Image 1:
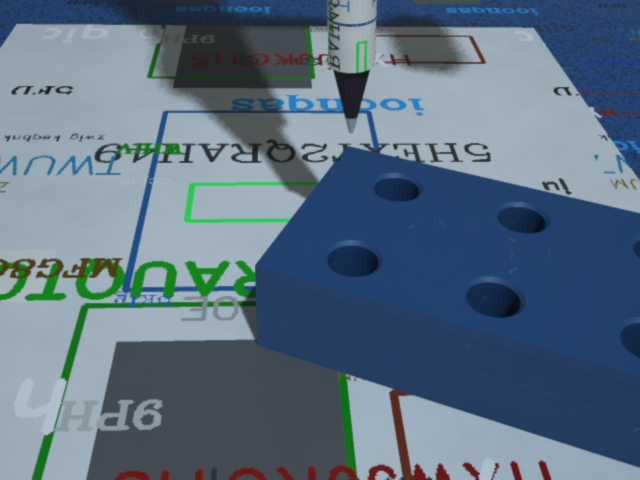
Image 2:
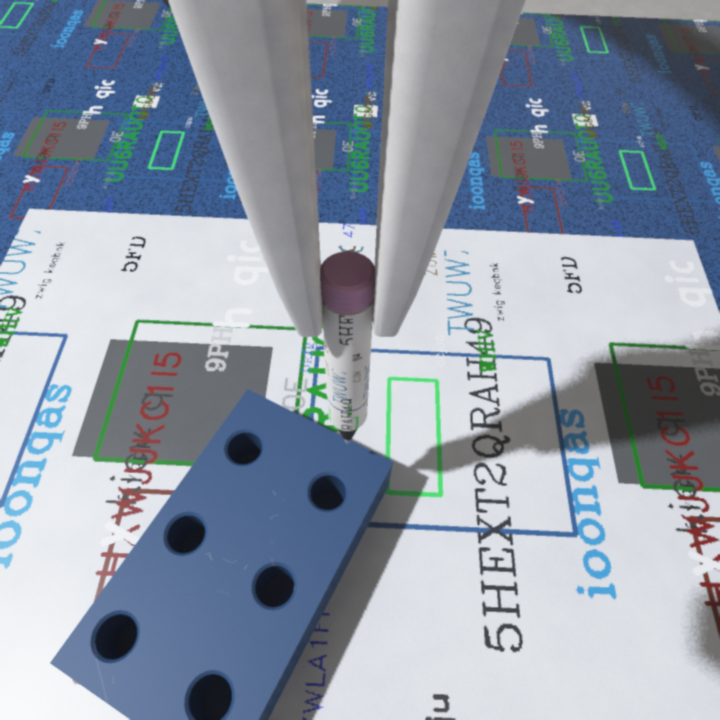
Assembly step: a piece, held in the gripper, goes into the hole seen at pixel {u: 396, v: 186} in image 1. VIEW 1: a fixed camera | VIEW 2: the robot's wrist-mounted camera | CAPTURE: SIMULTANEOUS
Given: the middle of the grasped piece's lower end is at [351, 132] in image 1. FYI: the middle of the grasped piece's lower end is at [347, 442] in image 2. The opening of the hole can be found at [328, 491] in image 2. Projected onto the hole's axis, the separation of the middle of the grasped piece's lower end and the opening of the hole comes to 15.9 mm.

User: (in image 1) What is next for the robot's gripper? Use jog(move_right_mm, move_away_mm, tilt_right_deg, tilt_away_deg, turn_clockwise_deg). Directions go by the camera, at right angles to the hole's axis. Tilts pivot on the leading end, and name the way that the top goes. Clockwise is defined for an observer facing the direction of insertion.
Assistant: jog(15.8, -4.8, 3, 1, 0)
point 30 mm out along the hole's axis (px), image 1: [405, 102]
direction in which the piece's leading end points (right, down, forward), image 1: [0.02, 0.79, 0.61]
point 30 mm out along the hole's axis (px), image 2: [325, 464]
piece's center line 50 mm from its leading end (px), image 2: [347, 373]
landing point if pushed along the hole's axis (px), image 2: [347, 457]
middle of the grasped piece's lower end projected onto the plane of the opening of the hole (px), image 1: [348, 175]
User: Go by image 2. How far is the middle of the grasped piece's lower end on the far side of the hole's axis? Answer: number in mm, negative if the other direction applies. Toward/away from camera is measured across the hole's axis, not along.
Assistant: 14.2
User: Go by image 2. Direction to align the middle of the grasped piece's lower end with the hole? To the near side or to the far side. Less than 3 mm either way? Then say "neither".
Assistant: near side
